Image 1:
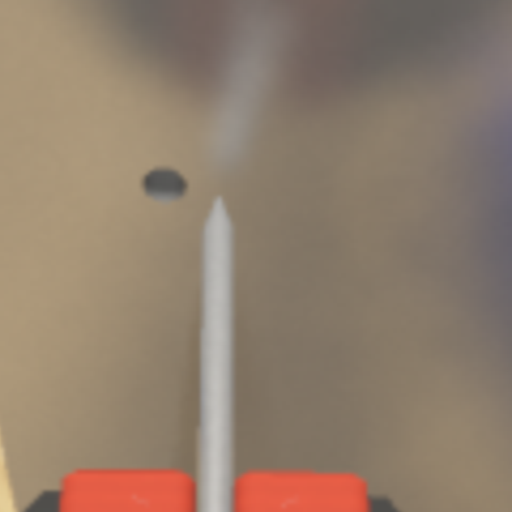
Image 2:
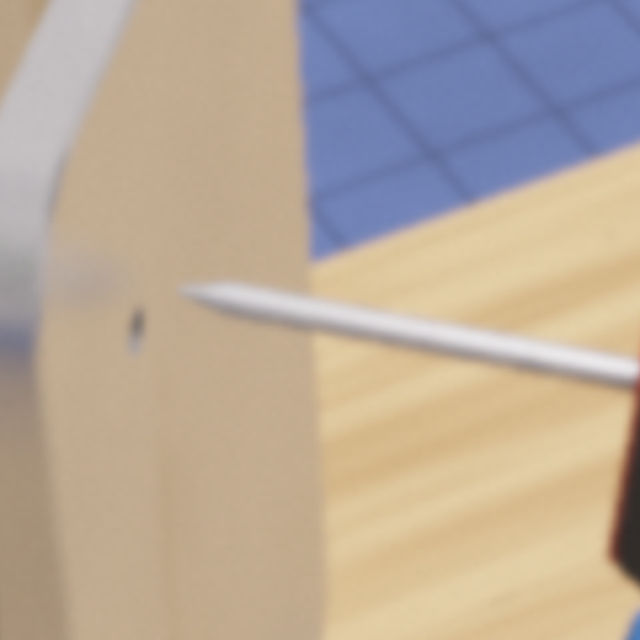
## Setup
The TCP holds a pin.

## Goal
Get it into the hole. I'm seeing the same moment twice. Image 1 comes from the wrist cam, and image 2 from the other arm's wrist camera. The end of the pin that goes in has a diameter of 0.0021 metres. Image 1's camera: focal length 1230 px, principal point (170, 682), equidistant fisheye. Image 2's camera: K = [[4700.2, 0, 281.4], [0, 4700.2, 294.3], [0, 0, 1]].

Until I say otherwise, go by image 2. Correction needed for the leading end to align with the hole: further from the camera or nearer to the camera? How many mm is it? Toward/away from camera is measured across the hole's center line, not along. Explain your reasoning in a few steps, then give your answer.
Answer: Image 2: leading end at (177, 289), hole at (136, 332)
Image 1: leading end at (218, 198), hole at (164, 185)
Let g be the gap along the axis, d the offset away from image 2's camera, and s the offset downward in image 2
s ≈ -2.9 mm
In image 2 it looks 2.1 mm out along the axis: 0.97 g + 0.25 d = 2.1
In image 1 it looks 4.1 mm across the axis (right is positive): 0.83 d - 0.56 s = 4.1
Solving: g = 1.4 mm, d = 3.0 mm
Answer: 3.0 mm nearer

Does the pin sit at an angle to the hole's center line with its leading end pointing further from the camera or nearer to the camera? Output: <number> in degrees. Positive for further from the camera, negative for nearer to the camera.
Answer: -8
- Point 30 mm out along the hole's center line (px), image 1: (113, 502)
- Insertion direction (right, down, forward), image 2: [-0.97, -0.13, 0.22]
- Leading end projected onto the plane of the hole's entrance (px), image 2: (154, 286)
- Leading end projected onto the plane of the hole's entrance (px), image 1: (220, 186)

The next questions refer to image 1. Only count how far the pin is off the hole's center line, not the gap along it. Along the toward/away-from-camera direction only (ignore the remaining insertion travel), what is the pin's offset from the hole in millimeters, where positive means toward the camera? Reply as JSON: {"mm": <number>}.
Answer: {"mm": 0.6}

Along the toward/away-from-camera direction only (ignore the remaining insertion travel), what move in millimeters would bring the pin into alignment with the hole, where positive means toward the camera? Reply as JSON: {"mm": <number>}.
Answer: {"mm": -0.6}
